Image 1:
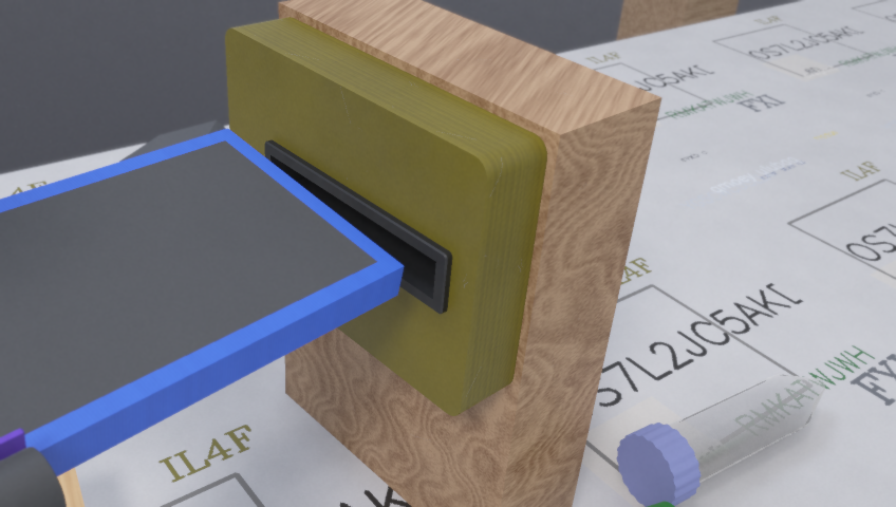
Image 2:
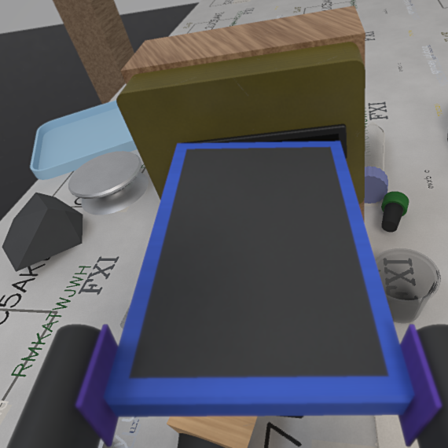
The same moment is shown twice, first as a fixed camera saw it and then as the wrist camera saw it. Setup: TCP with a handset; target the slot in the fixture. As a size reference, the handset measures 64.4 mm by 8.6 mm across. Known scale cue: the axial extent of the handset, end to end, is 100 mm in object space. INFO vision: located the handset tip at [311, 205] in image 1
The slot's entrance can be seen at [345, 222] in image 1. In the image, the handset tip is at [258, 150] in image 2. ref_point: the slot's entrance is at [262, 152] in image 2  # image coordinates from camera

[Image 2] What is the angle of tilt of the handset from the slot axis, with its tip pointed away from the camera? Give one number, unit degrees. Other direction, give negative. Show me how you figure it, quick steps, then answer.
Tip at [258, 150]
50 mm back along its center line: [258, 239]
If it were straight, that would be at [247, 240]
The difference has a component of 1.9 px toward the camera
At about 2.21 px/mm, that's 1.9 / 2.21 = 0.9 mm
Its tail end leans asin(0.9 / 50) = 1° that way, so its tip points away from the camera
Answer: 1
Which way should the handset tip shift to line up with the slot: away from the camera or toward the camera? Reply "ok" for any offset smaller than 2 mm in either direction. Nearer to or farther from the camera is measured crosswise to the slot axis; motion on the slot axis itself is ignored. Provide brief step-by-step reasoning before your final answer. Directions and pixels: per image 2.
Image 2: tip at [258, 150], slot at [262, 152]
Image 1: tip at [311, 205], slot at [345, 222]
Let g be the gap along the axis, d the offset away from image 2's camera, and s the offset to the right in image 2
s ≈ -1.8 mm
In image 2 it looks -0.8 mm out along the axis: 0.56 g + 0.83 d + 0.01 s = -0.8
In image 1 it looks 6.3 mm out along the axis: 0.84 g + 0.43 d - 0.33 s = 6.3
Solving: g = 11.1 mm, d = -8.4 mm
Answer: Away
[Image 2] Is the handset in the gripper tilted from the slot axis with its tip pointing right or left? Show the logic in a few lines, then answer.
Tip at [258, 150]
50 mm back along its center line: [258, 239]
If it were straight, that would be at [247, 240]
The difference has a component of 11.2 px right
At about 3.24 px/mm, that's 11.2 / 3.24 = 3.5 mm
Its tail end leans asin(3.5 / 50) = 4° that way, so its tip points left
Answer: Left
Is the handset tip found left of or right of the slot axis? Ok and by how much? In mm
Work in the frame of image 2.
Left, 1.8 mm
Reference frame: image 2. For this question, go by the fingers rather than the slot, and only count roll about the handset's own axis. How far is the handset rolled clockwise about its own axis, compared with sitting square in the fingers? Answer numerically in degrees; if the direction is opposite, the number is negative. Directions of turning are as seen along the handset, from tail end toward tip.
-1
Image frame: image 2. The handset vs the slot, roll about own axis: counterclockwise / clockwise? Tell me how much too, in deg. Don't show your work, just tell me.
Clockwise, 9°
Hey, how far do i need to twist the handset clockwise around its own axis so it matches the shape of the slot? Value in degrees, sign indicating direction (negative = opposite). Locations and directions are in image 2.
-9
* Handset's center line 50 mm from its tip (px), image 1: [123, 282]
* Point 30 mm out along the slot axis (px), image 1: [244, 259]
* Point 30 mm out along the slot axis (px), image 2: [257, 196]
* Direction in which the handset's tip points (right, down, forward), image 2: [0.00, -0.67, 0.75]
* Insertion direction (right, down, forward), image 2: [0.07, -0.67, 0.74]
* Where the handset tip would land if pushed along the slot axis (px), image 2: [260, 135]
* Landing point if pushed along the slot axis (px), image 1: [348, 193]
